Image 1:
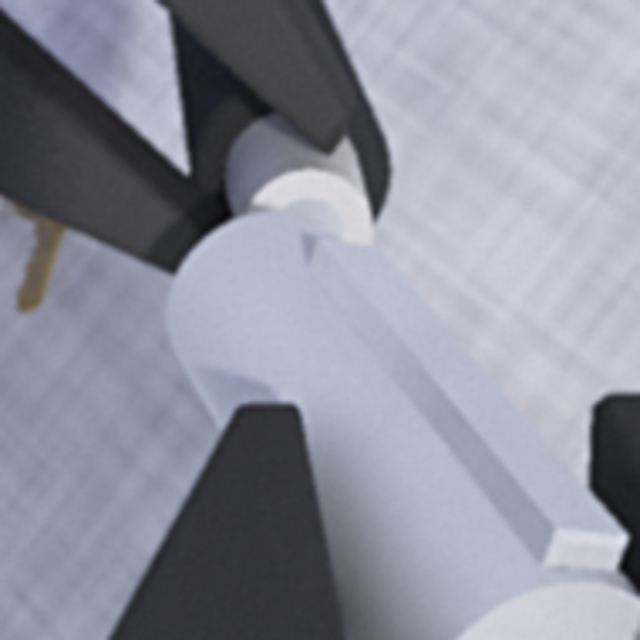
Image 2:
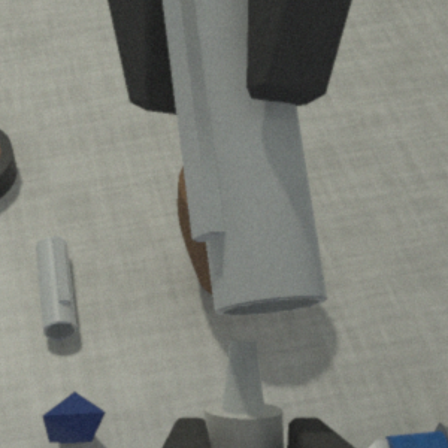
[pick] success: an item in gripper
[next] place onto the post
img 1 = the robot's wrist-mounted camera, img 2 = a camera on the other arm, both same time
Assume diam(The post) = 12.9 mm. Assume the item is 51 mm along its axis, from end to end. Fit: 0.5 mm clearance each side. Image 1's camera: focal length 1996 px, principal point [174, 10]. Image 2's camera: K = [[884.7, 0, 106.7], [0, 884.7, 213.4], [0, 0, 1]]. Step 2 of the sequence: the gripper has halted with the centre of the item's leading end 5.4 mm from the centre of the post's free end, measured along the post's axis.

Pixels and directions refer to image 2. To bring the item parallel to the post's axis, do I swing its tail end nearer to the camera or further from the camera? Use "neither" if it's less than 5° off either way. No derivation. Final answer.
Nearer

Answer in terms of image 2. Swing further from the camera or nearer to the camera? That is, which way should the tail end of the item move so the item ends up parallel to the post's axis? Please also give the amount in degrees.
Nearer, 13.1°

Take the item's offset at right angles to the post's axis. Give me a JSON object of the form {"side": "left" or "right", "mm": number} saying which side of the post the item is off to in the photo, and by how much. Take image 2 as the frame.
{"side": "right", "mm": 4.0}

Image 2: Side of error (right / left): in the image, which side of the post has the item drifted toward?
Right

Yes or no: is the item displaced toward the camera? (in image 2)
Yes

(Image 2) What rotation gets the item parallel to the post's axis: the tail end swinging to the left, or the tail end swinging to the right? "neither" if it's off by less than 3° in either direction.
Right
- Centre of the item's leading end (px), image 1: [262, 301]
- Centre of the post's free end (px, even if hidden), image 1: [320, 276]
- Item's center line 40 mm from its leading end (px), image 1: [467, 591]
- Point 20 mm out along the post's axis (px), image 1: [349, 378]
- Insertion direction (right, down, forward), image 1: [-0.03, -0.24, 0.97]
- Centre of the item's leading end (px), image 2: [270, 307]
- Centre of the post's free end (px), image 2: [243, 340]
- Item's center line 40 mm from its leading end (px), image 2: [234, 52]
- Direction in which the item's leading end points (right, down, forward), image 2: [0.10, 0.97, -0.24]
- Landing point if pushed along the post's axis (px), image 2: [270, 344]
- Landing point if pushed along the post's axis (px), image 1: [257, 276]

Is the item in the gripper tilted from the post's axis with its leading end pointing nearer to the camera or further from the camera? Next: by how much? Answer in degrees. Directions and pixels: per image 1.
Nearer, 8.5°
